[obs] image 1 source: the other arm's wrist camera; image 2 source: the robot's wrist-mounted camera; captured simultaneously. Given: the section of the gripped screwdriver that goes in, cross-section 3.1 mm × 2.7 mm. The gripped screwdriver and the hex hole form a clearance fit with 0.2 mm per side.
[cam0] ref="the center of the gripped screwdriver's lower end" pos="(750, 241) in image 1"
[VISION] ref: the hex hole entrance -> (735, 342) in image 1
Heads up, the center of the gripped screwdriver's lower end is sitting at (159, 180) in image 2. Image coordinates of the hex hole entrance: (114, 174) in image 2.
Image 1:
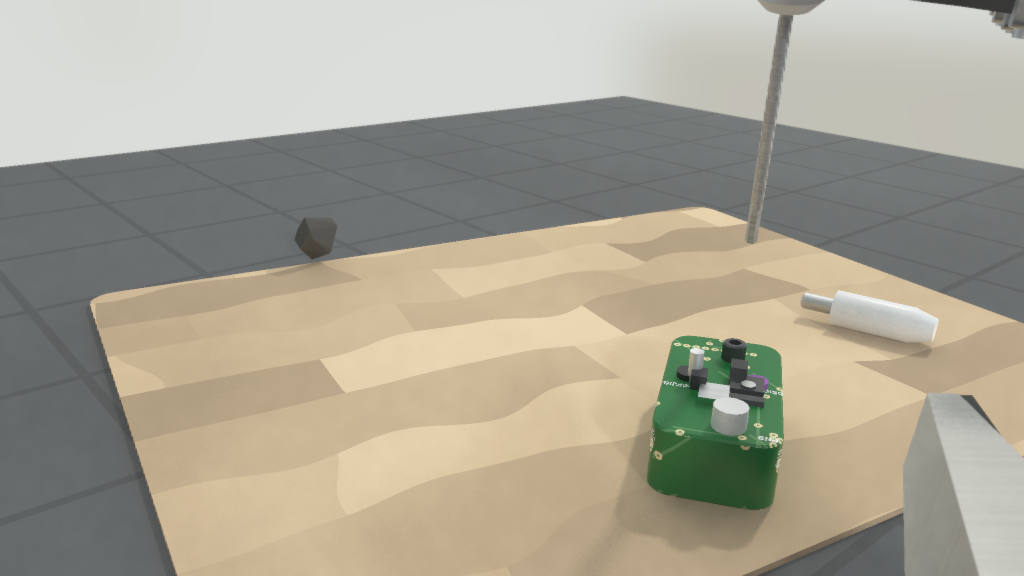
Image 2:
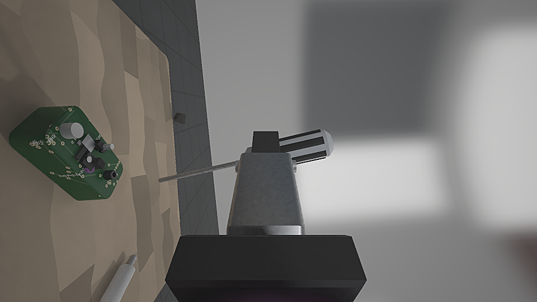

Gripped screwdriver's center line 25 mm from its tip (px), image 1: (764, 153)
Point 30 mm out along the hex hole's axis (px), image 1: (749, 232)
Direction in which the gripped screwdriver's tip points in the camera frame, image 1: [0.03, 0.81, 0.58]
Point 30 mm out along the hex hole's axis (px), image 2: (162, 171)
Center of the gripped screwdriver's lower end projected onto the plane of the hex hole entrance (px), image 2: (120, 183)
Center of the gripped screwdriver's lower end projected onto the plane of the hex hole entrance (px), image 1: (738, 331)
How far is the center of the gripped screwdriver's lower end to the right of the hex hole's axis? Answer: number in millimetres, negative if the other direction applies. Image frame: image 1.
0.6
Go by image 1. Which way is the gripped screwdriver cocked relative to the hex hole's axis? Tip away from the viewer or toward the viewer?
Away
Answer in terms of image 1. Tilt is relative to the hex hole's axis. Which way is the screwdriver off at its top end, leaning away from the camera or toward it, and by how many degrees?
Toward the camera, 15°
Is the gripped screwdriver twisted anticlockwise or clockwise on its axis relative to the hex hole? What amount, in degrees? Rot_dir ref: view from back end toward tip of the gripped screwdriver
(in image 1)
Hard to tell from this view: probably between 25° clockwise and 14° anticlockwise. A closer look or another angle would help.
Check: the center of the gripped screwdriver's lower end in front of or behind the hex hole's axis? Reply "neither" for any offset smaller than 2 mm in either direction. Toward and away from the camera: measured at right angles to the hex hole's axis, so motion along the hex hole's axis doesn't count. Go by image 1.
Behind
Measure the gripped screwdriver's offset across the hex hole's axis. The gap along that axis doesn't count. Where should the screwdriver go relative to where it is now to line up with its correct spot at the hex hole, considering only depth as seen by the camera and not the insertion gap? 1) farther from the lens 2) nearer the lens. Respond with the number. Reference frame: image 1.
2
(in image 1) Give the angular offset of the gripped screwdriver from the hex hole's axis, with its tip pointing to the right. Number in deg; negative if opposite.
-1
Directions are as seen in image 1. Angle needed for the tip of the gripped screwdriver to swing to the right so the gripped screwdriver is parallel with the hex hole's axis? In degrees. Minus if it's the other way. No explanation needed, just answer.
1
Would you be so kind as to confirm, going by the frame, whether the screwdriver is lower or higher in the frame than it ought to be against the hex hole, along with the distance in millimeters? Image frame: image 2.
Lower, 5.6 mm
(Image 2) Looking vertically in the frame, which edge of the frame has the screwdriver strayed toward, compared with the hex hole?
The bottom edge
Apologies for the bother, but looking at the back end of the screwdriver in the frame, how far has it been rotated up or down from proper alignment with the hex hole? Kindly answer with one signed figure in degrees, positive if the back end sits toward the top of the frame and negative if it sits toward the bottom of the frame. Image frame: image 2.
+9°
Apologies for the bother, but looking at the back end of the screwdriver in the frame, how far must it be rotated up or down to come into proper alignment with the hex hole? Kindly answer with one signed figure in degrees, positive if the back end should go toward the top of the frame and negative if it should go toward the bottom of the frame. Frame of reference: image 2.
-9°
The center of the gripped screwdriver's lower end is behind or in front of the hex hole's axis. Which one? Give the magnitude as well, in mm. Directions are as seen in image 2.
5.7 mm behind
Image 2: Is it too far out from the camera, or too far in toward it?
Too far out from the camera, 5.7 mm.
